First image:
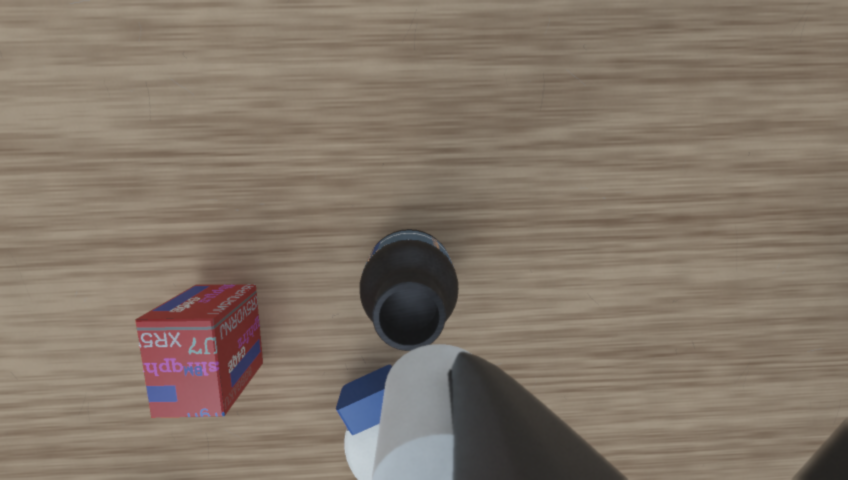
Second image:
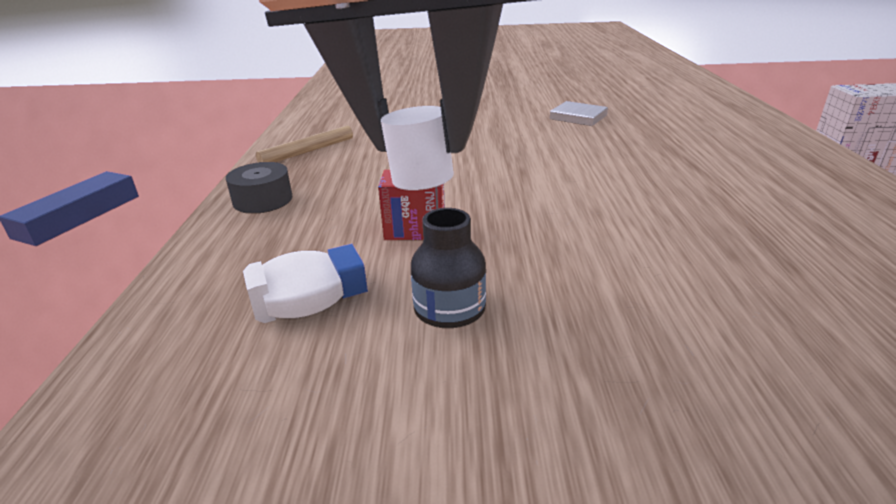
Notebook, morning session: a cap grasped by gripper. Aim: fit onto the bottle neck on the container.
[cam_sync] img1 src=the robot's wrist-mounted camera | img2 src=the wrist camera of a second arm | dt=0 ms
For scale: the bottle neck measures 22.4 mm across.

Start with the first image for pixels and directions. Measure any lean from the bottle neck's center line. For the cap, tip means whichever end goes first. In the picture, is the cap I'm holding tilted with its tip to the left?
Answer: No

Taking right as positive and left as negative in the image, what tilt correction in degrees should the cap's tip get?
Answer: -2.5°

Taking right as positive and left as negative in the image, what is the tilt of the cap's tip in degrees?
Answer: 2.5°

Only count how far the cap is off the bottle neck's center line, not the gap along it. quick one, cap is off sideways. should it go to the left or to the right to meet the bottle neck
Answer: to the left

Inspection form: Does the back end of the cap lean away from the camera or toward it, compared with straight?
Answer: The back end leans 5.4° away from the camera.

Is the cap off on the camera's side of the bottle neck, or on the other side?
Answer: the other side
